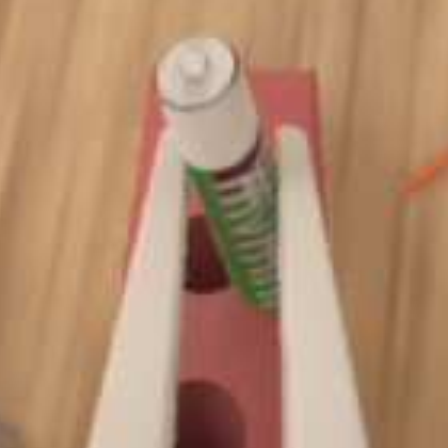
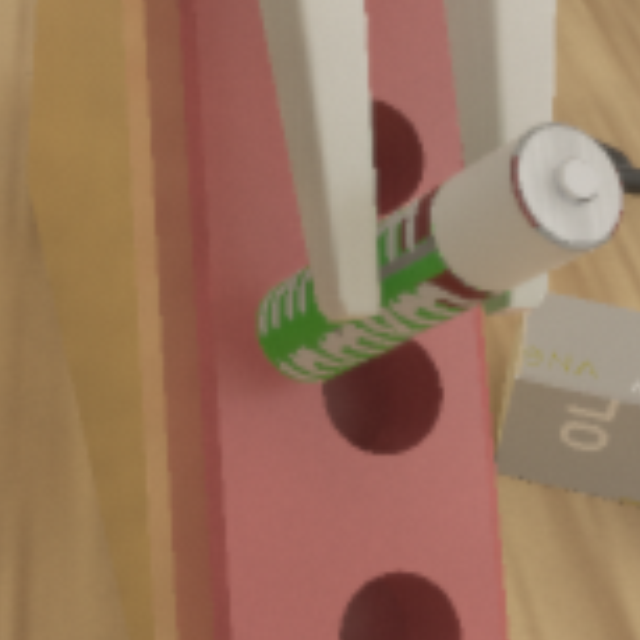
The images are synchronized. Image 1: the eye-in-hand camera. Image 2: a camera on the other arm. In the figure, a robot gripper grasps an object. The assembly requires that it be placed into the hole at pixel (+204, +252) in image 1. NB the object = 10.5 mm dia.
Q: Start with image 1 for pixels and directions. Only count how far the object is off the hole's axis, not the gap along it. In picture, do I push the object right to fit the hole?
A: No
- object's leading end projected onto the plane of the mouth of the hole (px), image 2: (290, 336)
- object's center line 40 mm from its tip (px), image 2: (540, 201)
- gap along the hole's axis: 4 mm
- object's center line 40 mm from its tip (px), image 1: (203, 91)
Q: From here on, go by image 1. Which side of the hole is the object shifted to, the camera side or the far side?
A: The camera side, 6 mm.
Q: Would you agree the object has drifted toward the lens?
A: Yes
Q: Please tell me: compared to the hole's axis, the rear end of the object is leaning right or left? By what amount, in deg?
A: left, 13°
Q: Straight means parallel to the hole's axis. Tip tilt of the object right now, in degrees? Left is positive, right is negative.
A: -13°
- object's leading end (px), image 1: (269, 271)
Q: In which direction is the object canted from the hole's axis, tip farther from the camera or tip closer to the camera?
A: farther
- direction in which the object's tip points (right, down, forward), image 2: [-0.39, 0.31, 0.87]
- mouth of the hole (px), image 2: (383, 391)
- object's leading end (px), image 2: (302, 331)
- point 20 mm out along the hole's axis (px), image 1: (204, 150)
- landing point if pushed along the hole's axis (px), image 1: (268, 292)
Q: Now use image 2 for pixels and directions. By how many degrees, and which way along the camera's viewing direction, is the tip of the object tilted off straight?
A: 15° toward the camera
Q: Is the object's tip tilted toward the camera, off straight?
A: Yes.
